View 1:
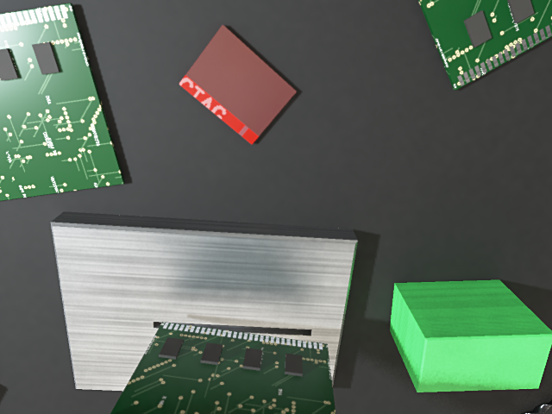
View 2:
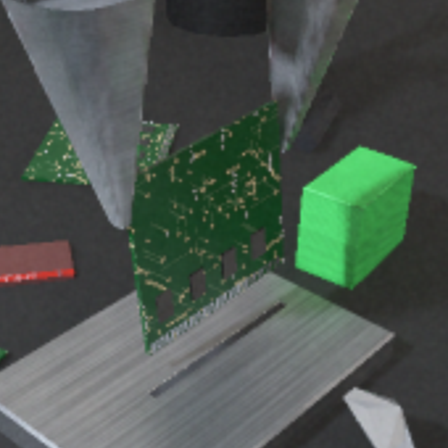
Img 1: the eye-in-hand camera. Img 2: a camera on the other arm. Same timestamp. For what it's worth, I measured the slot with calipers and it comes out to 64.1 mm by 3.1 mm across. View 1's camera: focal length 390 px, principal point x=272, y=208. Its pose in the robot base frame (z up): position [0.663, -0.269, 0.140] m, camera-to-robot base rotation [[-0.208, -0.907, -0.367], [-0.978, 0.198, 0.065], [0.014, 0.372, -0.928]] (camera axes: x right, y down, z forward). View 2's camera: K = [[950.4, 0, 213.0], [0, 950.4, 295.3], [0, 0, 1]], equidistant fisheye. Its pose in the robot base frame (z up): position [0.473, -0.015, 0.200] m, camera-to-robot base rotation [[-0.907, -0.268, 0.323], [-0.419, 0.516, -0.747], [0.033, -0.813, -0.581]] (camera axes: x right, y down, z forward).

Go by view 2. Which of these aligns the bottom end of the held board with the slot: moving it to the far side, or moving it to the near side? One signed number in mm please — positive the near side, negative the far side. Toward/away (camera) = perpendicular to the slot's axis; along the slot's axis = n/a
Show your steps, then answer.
View 2: leading end at x=218, y=306, slot at x=222, y=346
View 1: leading end at x=244, y=334, slot at x=232, y=329
Let g be the gap along the axis, d the offset away from view 2's camera, and s the offset to the right in view 2
s ≈ -1.7 mm
In view 2 it looks 12.7 mm out along the axis: 0.78 g + 0.62 d = 12.7
In view 1 it looks 1.4 mm out along the axis: 0.63 g - 0.52 d + 0.57 s = 1.4
Solving: g = 10.1 mm, d = 7.7 mm
=> 7.7
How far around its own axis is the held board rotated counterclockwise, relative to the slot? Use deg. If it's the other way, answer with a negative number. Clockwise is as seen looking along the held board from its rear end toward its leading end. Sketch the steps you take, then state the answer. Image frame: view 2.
Across its leading end, its midline runs from x=150, y=353 to x=279, y=263
Matched to the slot, that would run from x=153, y=355 to x=277, y=262
So it's rolled about 2° clockwise
=> -2
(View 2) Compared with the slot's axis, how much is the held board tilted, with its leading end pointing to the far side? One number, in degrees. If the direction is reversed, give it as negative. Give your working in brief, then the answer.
If it were straight, the held board would be seen about 54° from end-on
It's seen about 53° from end-on
Its rear end leans 54 - 53 = 1° to the near side, so its leading end points to the far side
=> 1
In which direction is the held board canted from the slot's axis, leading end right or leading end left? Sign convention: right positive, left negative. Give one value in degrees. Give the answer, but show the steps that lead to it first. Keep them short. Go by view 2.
Leading end at x=218, y=306
50 mm back along its center line: x=207, y=168
If it were straight, that would be at x=224, y=166
The difference has a component of 17.6 px left
At about 3.45 px/mm, that's 17.6 / 3.45 = 5.1 mm
Its rear end leans asin(5.1 / 50) = 6° that way, so its leading end points right
=> 6
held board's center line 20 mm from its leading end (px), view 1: x=236, y=371
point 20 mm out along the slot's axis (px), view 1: x=228, y=365
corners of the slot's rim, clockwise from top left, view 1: x=153, y=321, x=311, y=329, x=310, y=336, x=153, y=328
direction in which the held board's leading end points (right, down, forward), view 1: [0.06, -0.30, 0.95]
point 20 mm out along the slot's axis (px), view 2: x=224, y=295
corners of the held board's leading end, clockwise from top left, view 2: x=148, y=352, x=278, y=262, x=281, y=264, x=152, y=354
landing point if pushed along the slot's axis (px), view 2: x=217, y=331
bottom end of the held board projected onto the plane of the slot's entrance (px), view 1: x=245, y=317
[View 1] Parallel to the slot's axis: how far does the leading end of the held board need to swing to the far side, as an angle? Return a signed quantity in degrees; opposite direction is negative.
-4
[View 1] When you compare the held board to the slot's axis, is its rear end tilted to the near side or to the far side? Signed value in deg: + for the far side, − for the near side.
-4
